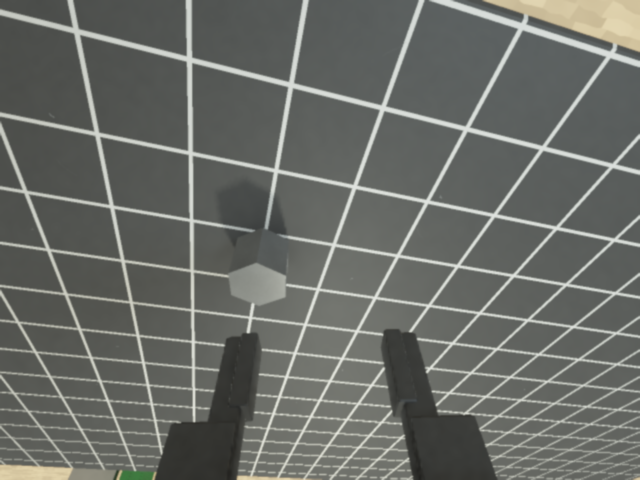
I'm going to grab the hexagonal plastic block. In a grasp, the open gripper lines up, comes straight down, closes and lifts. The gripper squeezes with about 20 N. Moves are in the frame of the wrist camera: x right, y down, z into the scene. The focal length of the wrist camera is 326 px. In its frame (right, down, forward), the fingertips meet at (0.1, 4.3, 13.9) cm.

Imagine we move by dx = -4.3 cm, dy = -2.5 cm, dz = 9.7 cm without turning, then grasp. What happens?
It's held firmly, and lifts cleanly.

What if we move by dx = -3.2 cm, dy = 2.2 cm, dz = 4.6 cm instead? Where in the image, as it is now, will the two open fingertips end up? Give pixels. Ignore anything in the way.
(219, 355) and (311, 353)
